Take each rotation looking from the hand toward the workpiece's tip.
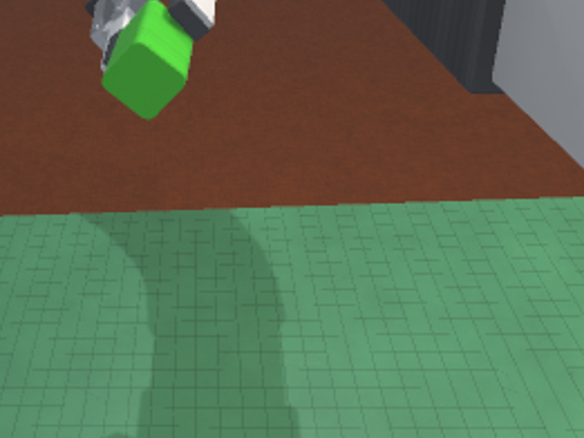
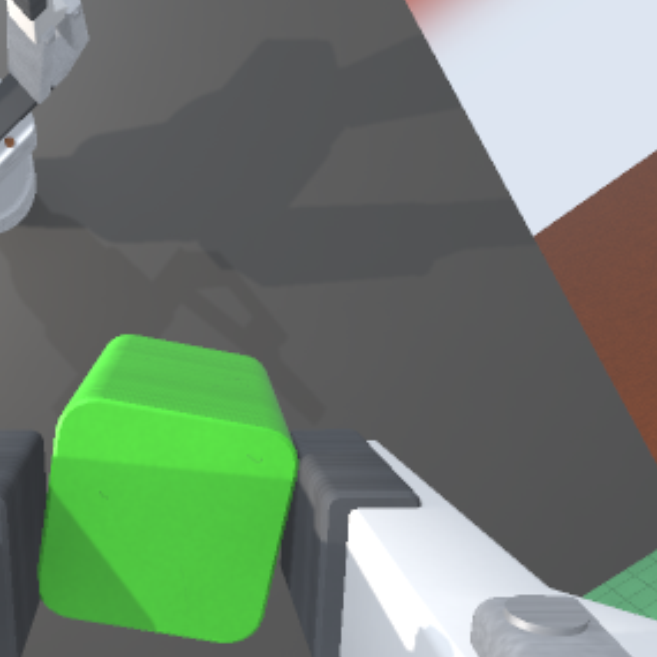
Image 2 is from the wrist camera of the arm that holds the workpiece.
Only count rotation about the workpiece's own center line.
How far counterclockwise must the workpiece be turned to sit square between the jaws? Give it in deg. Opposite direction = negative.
10
